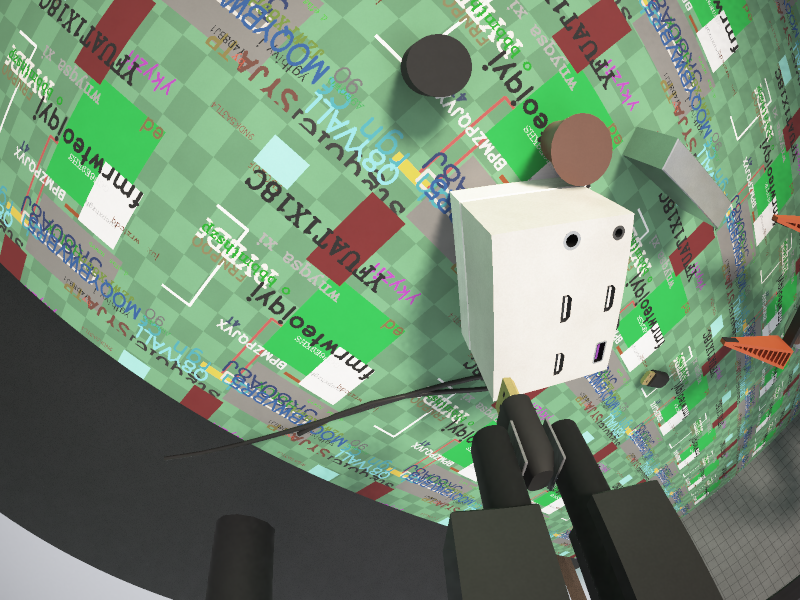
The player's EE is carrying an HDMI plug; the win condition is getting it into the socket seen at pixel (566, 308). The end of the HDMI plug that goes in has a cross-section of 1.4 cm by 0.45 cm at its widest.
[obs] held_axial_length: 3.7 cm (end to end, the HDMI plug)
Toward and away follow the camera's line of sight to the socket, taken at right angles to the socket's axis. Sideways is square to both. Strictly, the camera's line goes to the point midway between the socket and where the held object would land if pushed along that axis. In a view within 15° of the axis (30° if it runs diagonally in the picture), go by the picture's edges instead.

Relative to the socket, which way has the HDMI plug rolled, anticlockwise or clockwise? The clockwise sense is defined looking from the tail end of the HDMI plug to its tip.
clockwise
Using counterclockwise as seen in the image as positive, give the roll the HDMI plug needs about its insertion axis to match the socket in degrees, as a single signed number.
9.7
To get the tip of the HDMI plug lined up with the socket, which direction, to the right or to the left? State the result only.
right
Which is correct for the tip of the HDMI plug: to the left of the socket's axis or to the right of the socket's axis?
left
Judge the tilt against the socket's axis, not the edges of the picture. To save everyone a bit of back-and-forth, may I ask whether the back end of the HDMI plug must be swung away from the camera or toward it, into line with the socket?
Away
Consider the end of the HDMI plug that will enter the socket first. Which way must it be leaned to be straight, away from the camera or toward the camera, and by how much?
Toward the camera, 1.7°
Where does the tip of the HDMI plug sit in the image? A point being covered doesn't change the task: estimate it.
[504, 391]
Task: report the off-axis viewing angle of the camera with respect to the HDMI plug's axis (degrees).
48.9°
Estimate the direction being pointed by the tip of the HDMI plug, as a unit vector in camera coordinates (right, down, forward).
[-0.09, -0.51, 0.86]
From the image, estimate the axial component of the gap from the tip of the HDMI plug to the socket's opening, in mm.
38.3 mm
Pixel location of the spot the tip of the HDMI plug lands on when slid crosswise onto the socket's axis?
[611, 362]
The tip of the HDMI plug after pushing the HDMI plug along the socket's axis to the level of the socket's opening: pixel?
[473, 328]
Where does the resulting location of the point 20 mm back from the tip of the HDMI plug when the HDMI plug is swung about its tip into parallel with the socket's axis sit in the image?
[525, 435]
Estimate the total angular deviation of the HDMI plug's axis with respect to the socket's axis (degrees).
2.5°
